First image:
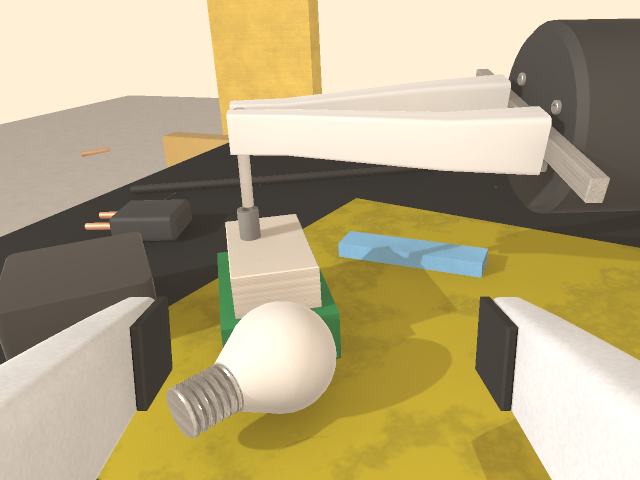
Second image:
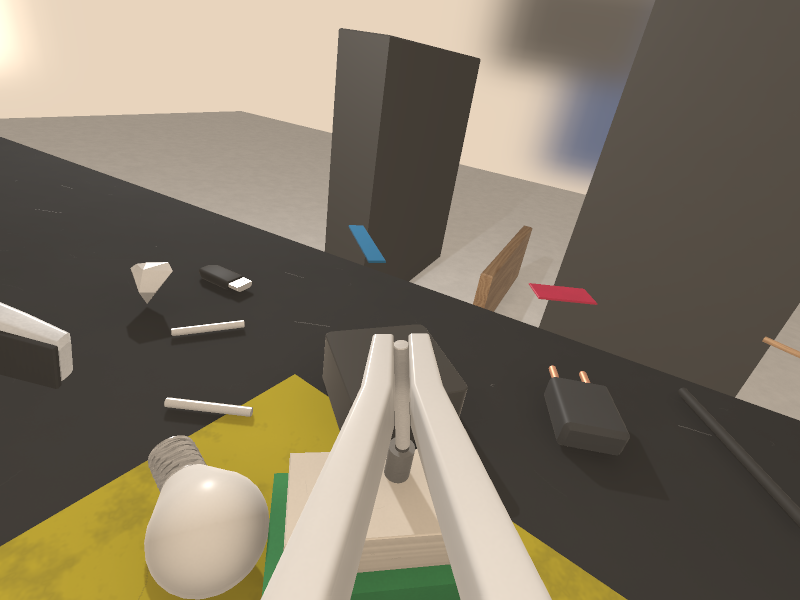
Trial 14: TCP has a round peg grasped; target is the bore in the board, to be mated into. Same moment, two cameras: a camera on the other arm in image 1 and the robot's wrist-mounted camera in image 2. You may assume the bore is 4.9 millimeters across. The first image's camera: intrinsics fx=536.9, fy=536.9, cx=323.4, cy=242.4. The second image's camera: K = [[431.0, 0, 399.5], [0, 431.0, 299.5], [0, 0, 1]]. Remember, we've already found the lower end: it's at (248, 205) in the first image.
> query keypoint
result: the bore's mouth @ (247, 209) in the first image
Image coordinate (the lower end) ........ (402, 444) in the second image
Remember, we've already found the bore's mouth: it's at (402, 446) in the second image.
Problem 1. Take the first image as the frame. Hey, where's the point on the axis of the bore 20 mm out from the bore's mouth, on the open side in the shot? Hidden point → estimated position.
(242, 162)
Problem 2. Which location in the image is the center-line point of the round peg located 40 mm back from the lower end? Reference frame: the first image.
(239, 111)
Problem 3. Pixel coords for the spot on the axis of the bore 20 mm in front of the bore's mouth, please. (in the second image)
(411, 401)
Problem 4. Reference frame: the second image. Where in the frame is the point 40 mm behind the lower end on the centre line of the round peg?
(401, 347)
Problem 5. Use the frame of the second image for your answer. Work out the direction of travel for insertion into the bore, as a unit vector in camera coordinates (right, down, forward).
[-0.14, 0.86, 0.48]
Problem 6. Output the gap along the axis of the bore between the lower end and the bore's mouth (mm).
1.6 mm
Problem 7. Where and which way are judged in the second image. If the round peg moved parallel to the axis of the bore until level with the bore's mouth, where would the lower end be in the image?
(402, 448)
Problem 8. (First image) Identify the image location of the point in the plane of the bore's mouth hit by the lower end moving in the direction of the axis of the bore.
(248, 209)
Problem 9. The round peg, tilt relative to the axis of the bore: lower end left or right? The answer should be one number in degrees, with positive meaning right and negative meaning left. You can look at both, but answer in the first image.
-1
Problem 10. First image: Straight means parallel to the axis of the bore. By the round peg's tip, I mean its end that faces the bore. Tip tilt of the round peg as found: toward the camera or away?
As found, the tip is tilted 9° away from the camera.
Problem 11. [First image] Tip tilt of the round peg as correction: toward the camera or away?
As correction, the tip should be tilted 9° toward the camera.
